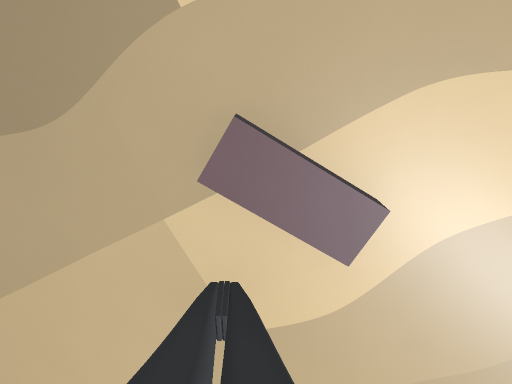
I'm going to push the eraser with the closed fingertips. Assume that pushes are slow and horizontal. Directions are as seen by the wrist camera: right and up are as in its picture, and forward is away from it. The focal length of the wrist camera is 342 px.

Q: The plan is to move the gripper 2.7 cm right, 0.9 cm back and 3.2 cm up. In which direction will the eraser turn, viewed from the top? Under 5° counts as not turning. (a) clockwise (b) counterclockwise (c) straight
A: b

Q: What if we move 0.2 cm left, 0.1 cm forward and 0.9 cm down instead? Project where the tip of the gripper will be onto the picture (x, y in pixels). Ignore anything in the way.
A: [218, 315]
